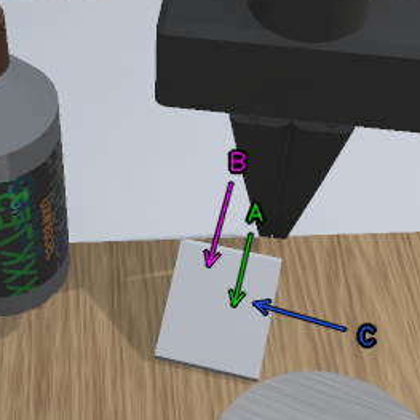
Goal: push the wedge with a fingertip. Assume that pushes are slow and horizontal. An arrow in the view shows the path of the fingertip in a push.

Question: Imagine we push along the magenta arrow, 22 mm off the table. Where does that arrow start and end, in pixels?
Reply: From [231, 183] to [208, 265]

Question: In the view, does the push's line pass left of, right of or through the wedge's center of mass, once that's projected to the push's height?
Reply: Left of it

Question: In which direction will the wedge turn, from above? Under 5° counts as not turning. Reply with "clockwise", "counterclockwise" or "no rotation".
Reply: counterclockwise
